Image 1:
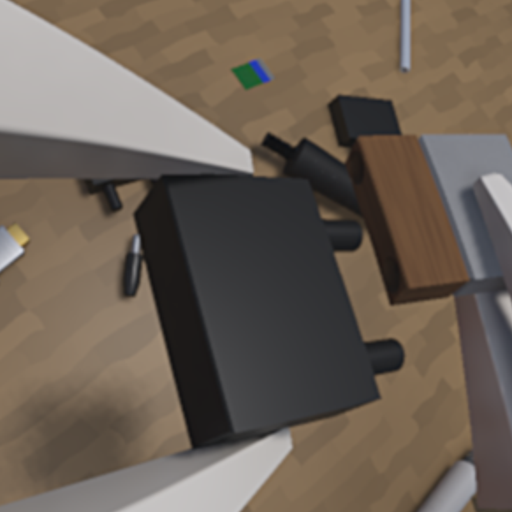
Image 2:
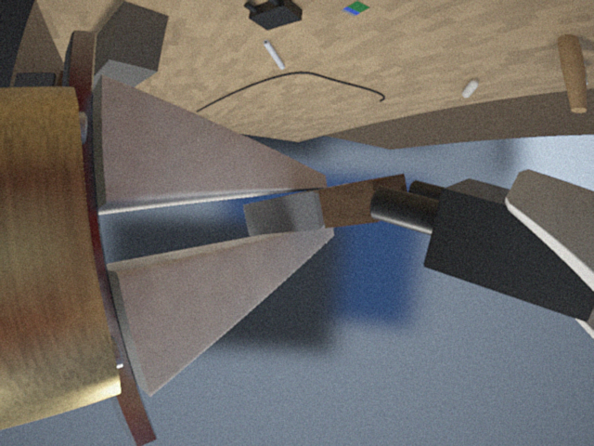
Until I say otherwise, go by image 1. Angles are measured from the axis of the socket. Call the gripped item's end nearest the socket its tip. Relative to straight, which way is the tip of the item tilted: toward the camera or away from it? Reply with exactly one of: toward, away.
away
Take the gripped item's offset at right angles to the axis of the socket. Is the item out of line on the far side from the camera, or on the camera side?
On the camera side, 6 mm.
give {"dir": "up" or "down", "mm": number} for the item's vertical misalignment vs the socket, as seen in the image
{"dir": "down", "mm": 16}
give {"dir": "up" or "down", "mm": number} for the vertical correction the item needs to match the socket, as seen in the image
{"dir": "up", "mm": 16}
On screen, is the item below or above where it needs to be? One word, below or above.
below
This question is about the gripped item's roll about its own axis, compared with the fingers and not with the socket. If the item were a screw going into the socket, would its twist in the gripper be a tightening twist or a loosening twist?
It would be a loosening twist of 18 degrees.
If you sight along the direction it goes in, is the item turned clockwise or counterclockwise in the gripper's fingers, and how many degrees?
Counterclockwise, 18 degrees
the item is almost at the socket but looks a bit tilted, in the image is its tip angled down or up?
its tip is angled down.
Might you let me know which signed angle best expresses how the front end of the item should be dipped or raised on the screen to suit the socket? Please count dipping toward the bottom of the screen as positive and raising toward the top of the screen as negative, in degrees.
-4°
